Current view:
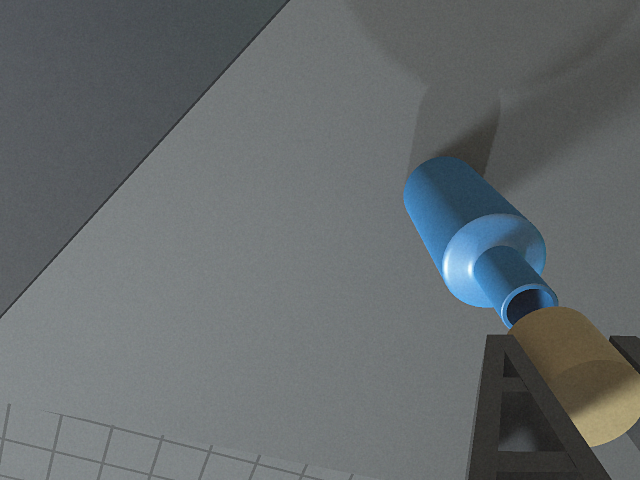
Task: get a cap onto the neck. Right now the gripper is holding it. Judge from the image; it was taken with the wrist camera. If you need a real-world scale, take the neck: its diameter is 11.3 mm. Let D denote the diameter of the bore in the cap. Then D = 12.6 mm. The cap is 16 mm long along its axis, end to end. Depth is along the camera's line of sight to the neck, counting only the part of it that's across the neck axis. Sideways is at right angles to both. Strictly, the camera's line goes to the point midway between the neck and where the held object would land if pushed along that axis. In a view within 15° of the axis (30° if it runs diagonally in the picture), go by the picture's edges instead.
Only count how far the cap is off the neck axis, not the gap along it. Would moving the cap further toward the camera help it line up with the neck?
Yes
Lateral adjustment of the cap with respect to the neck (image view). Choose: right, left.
Right
